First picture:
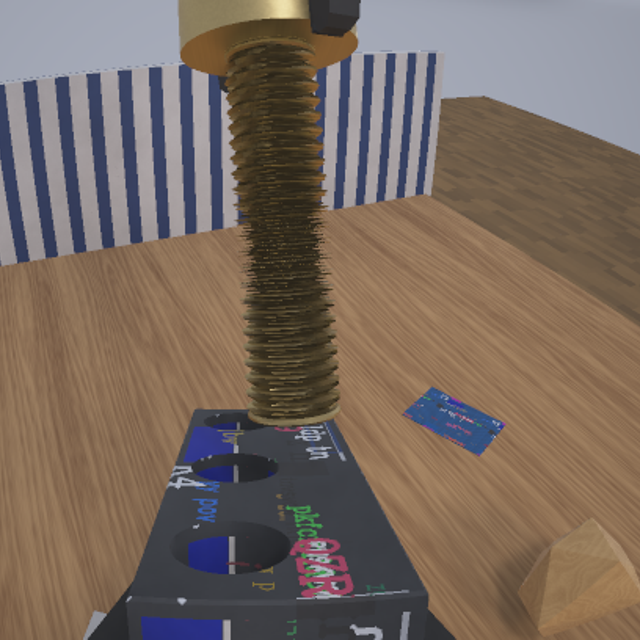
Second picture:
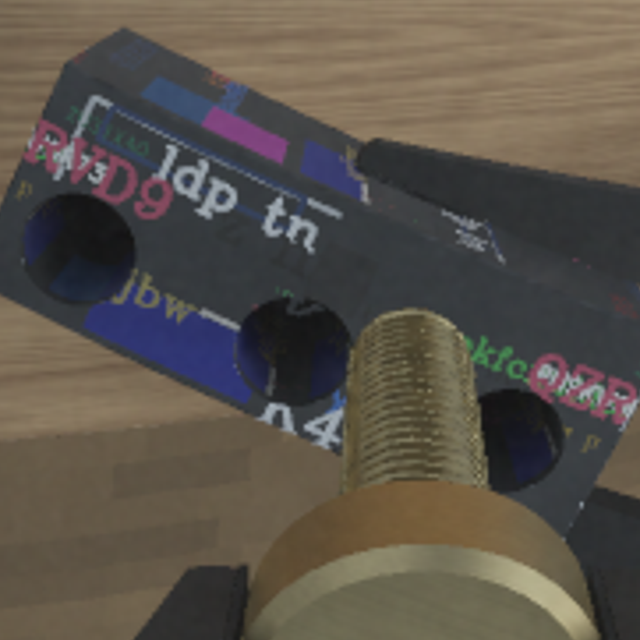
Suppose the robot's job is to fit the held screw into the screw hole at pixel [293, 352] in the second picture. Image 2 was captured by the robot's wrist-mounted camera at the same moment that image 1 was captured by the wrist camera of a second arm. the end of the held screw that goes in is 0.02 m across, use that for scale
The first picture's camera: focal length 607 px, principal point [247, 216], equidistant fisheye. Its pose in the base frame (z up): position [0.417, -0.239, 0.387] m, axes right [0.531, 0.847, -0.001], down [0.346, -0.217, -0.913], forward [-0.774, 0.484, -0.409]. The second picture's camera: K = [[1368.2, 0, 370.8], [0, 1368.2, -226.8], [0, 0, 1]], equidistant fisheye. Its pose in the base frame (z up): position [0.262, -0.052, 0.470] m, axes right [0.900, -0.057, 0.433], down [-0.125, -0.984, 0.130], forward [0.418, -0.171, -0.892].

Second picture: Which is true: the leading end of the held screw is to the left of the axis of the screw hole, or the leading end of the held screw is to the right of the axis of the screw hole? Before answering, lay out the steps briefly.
Tip at [410, 361], screw hole at [293, 352]
Gap along the axis ≈ 17.2 mm
Pushed straight in, it lands at [406, 328]
Its miss has a component of 112.7 px to the right
Scale that way ≈ 5.74 px/mm
Offset = 112.7 / 5.74 = 19.6 mm
=> Right
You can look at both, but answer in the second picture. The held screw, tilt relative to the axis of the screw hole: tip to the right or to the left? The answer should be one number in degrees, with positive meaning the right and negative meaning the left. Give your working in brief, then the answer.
Tip at [410, 361]
50 mm back along its center line: [414, 510]
If it were straight, that would be at [424, 489]
The difference has a component of 9.2 px to the left
At about 7.83 px/mm, that's 9.2 / 7.83 = 1.2 mm
Its back end leans asin(1.2 / 50) = 1° that way, so its tip points to the right
=> 1
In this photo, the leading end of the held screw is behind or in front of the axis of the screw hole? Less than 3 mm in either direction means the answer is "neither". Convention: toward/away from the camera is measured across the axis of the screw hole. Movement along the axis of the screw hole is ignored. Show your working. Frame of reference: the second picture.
The second picture: tip at [410, 361], screw hole at [293, 352]
The first picture: tip at [294, 414], screw hole at [235, 467]
Let g be the gap along the axis, d the offset away from the second picture's camera, and s the offset to the right in the second picture
s ≈ 19.6 mm
In the second picture it looks -1.0 mm out along the axis: 0.34 g + 0.93 d - 0.11 s = -1.0
In the first picture it looks 10.8 mm out along the axis: 0.94 g - 0.13 d - 0.31 s = 10.8
Solving: g = 17.3 mm, d = -5.1 mm
=> In front
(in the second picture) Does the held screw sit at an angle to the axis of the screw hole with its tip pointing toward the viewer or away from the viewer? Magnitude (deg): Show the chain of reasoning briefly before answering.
If it were straight, the held screw would be seen about 20° from end-on
It's seen about 24° from end-on
Its back end leans 24 - 20 = 4° away from the viewer, so its tip points toward the viewer
=> Toward, 4°
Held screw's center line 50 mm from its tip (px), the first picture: [278, 174]
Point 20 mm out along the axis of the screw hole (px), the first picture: [235, 386]
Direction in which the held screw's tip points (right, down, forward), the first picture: [0.07, 1.00, -0.06]
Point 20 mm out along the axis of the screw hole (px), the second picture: [287, 392]
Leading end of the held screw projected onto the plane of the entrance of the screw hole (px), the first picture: [293, 490]
